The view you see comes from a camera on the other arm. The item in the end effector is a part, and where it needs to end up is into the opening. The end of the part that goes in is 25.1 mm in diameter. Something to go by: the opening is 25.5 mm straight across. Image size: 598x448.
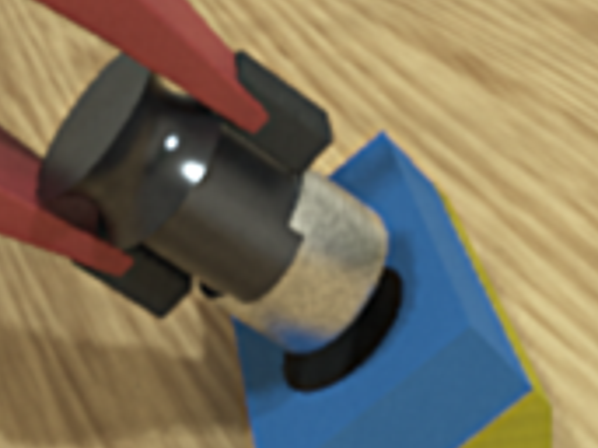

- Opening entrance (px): [342, 327]
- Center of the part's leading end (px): [334, 282]
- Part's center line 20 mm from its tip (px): [235, 216]
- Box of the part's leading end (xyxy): [284, 216, 386, 352]
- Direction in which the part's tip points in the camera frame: [0.75, 0.57, 0.35]
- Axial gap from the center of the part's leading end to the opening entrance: 10.6 mm
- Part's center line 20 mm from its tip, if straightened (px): [250, 199]
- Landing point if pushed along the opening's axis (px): [376, 325]
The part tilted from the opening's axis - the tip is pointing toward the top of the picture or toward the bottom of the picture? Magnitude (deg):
9° up
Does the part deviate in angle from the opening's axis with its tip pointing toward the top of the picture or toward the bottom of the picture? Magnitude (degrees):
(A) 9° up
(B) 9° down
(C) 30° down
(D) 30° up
A
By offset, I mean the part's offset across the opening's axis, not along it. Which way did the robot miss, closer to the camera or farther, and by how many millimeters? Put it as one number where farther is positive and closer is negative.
-7.4 mm
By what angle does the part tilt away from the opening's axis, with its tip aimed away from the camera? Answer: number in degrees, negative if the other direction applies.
-1
